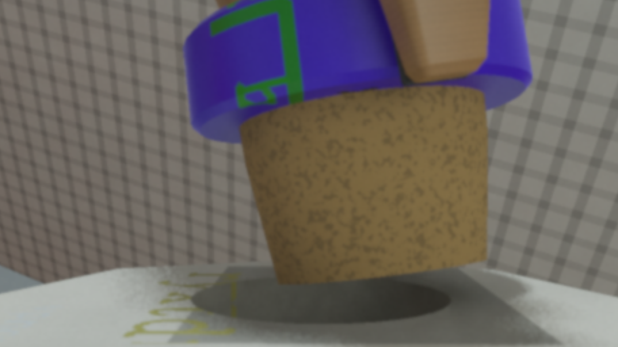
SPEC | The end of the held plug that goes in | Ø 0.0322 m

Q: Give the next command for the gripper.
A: Tilt the held plug's tail end 7.4 degrees right and 5.9 degrees towards the camera, pivoting on its leading end. Move the held plug 7.8 mm left and 3.3 mm towards the camera. Then slide it straight in.
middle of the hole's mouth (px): (320, 296)
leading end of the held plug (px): (381, 270)
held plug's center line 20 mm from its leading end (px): (361, 120)
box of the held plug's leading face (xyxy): [278, 258, 486, 284]
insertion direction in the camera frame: [0.00, 1.00, -0.03]
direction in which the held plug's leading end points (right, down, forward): [0.12, 0.98, -0.14]
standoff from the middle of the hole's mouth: 2.7 mm
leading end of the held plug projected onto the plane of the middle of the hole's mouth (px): (381, 292)
